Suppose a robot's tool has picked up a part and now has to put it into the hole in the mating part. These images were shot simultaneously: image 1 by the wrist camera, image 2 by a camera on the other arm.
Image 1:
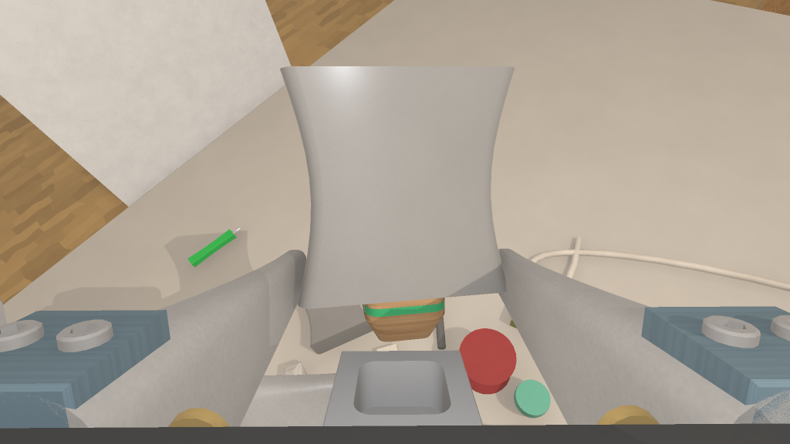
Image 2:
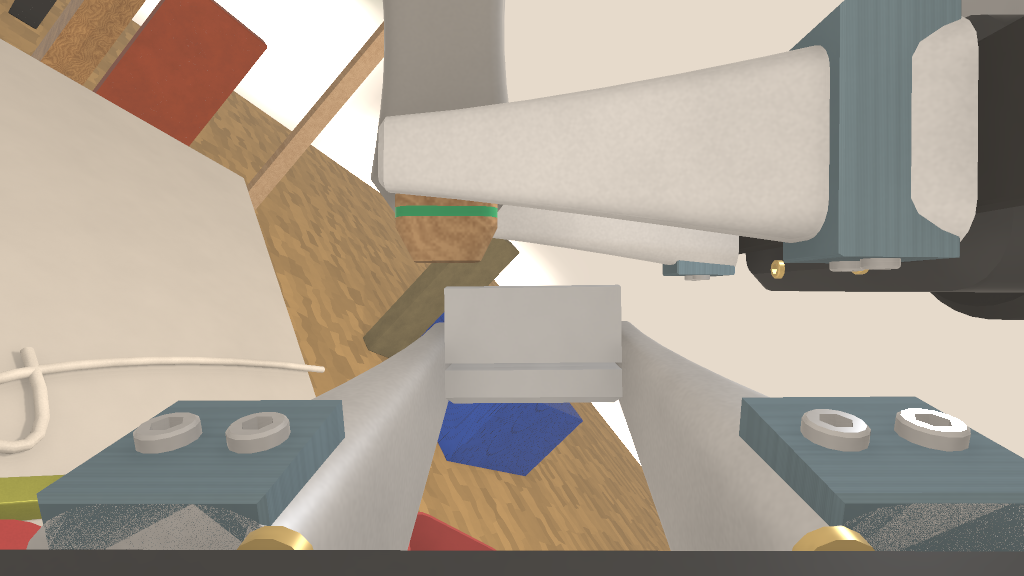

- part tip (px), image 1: [401, 328]
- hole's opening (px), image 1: [401, 384]
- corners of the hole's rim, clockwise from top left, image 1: [360, 361], [441, 360], [453, 414], [351, 414]
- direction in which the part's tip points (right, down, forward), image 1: [0.03, 0.98, 0.19]
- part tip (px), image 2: [447, 261]
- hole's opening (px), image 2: [531, 286]
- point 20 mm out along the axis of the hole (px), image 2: [530, 201]
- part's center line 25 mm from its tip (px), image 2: [446, 156]
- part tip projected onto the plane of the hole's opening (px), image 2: [447, 287]
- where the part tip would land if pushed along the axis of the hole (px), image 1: [401, 346]
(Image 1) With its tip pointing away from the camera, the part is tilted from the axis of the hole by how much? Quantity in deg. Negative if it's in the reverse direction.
0
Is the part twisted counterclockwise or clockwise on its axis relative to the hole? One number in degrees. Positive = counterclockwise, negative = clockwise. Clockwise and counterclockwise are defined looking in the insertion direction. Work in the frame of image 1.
9
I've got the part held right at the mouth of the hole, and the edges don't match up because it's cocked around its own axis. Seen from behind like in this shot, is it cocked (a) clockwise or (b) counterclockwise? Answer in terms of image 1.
b
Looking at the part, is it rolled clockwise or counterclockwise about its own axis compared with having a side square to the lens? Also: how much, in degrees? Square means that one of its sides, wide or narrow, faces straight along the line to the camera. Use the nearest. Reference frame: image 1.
9° counterclockwise
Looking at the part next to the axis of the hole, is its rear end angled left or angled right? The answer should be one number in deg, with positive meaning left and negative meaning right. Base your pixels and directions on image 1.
1
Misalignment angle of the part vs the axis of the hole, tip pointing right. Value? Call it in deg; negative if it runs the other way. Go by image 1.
1
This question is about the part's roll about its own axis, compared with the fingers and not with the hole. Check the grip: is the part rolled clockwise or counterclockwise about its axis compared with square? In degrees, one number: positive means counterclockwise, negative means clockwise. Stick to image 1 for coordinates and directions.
9
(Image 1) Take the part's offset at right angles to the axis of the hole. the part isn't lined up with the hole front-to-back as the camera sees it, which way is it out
back, away from the camera
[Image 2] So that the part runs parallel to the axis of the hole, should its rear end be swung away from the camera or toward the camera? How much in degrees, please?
1° away
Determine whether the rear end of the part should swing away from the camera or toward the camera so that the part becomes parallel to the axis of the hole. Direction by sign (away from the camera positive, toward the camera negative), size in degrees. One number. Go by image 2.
1
